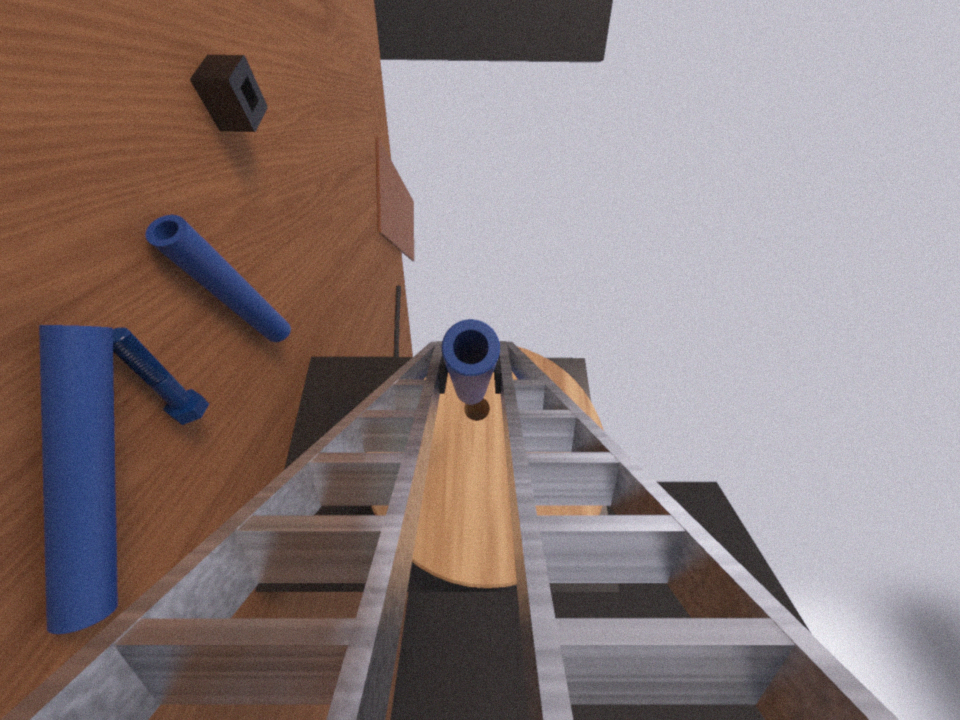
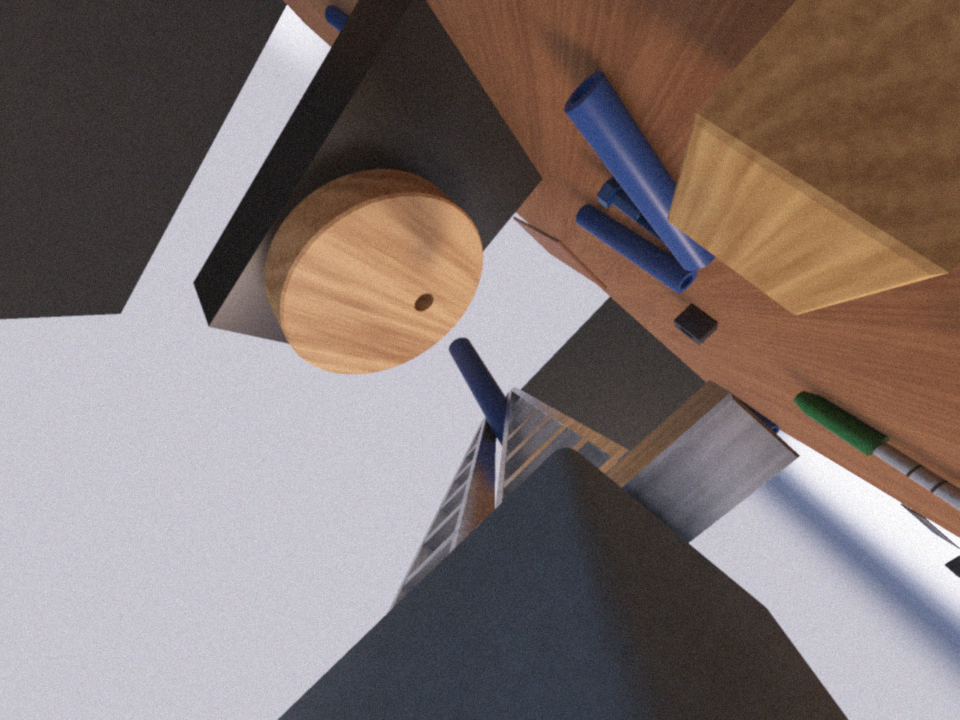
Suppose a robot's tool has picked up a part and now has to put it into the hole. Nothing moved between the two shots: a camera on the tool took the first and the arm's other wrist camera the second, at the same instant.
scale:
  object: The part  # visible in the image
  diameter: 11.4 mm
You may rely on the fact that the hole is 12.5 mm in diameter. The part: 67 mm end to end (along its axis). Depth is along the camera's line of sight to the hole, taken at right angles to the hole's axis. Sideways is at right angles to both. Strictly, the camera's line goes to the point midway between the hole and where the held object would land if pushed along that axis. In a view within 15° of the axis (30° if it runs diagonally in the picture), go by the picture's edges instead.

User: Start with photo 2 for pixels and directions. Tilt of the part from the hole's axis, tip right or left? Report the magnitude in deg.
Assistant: right, 5.8°
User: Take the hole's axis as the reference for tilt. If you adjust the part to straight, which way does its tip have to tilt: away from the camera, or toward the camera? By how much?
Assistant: Toward the camera, 15.4 degrees
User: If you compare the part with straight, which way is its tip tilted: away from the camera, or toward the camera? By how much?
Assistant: Away from the camera, 15.4 degrees
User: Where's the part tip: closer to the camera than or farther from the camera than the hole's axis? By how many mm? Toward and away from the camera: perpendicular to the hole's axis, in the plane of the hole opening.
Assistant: closer, 8.6 mm
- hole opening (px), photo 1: (476, 408)
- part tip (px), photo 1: (470, 388)
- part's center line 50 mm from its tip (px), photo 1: (470, 363)
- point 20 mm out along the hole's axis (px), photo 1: (477, 392)
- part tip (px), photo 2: (459, 346)
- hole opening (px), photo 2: (424, 302)
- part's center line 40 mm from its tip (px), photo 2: (493, 404)
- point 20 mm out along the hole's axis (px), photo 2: (442, 325)
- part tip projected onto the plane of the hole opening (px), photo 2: (416, 294)
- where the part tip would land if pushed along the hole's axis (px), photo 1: (471, 425)
